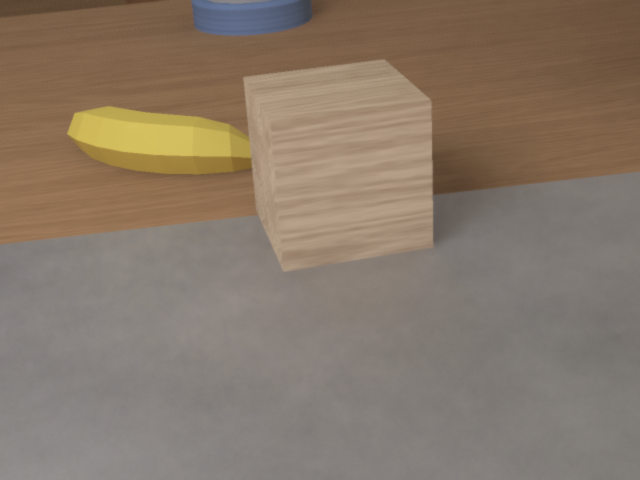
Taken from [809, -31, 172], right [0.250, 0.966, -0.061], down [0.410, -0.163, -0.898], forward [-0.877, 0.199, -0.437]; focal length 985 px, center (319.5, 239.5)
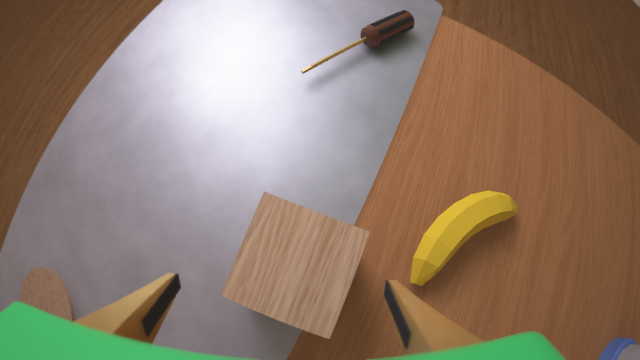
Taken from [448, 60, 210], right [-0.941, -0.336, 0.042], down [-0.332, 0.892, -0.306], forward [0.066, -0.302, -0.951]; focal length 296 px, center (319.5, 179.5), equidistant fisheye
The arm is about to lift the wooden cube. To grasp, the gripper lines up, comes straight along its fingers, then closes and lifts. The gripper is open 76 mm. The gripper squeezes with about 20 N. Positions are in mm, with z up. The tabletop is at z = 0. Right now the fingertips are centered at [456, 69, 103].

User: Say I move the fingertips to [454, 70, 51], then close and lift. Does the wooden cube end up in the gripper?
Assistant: Yes

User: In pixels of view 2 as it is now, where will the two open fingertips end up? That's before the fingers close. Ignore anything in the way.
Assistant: [220, 283] and [361, 286]

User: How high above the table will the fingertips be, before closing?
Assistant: 51 mm
